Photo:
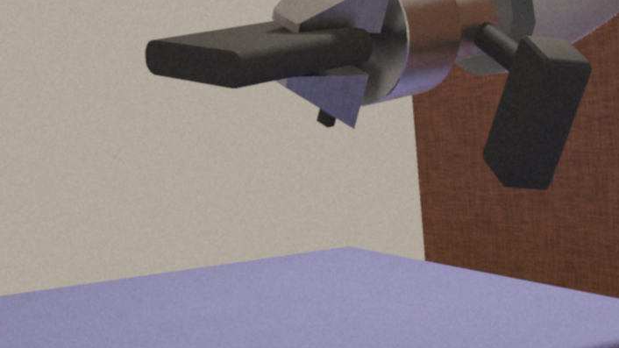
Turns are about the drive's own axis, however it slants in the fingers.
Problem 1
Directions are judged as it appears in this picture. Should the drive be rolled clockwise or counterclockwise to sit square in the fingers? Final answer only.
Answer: Clockwise
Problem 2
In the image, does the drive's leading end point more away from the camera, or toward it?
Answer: Toward
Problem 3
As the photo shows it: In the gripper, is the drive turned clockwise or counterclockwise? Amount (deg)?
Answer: 19° counterclockwise
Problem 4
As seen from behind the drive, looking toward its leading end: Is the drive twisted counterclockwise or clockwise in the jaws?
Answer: Clockwise
